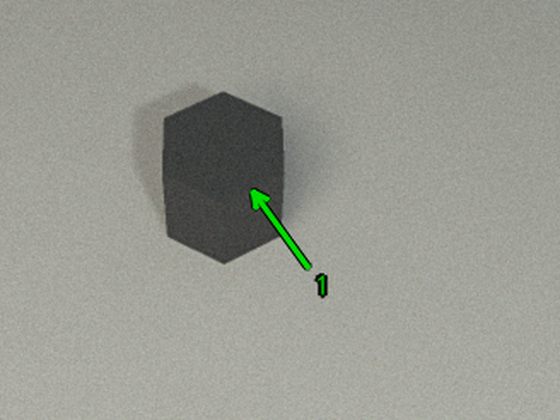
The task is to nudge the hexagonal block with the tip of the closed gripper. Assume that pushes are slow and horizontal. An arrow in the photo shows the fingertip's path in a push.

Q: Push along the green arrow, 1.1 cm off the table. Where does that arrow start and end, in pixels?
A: From (307, 266) to (253, 192)

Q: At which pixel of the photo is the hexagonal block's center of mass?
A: (223, 178)

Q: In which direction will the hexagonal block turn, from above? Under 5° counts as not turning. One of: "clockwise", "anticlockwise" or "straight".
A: anticlockwise
